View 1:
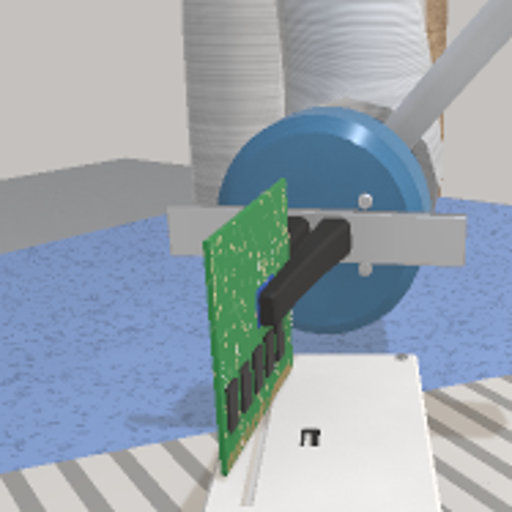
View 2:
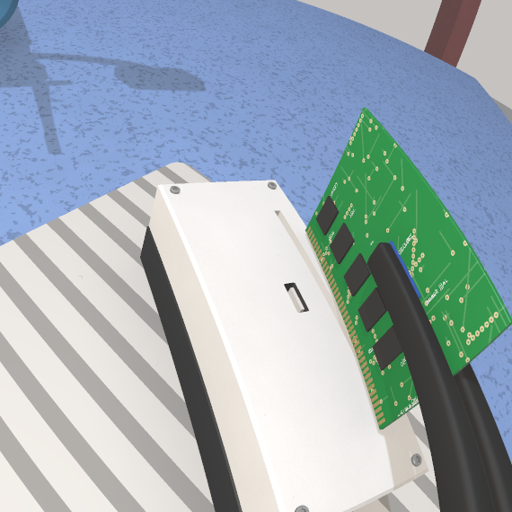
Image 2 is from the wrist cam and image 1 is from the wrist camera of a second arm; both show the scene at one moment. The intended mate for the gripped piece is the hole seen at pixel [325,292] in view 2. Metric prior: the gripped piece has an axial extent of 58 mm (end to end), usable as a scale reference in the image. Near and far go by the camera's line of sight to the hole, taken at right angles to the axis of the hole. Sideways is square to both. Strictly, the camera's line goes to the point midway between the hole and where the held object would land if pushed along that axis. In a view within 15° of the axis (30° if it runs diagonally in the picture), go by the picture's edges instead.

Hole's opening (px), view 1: [260, 437]
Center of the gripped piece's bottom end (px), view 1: [261, 415]
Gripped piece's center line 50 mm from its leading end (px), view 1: [251, 236]
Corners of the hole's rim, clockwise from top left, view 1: [265, 385], [276, 385], [253, 505], [239, 505]
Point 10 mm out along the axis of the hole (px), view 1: [258, 403]
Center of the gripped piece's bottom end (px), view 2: [343, 317]
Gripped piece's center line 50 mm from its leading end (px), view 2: [420, 212]
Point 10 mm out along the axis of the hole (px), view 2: [337, 274]
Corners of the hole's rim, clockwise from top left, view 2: [274, 211], [280, 211], [379, 393], [372, 395]
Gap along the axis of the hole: 1.6 mm
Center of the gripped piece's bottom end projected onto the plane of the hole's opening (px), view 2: [341, 320]
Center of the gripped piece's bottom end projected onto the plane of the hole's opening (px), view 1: [261, 420]
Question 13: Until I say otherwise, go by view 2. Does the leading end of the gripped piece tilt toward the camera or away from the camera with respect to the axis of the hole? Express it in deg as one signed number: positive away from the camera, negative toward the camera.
0.0
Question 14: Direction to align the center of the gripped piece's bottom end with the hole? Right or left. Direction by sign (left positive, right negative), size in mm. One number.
11.2
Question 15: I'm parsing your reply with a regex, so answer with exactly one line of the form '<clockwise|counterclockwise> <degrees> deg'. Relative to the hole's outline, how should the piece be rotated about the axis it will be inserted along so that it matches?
counterclockwise 8.5 deg
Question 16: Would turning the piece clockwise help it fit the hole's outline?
No.
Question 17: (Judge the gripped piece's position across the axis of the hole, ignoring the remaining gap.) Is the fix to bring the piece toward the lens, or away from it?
Away from the lens, 5.8 mm.
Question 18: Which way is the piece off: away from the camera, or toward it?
toward
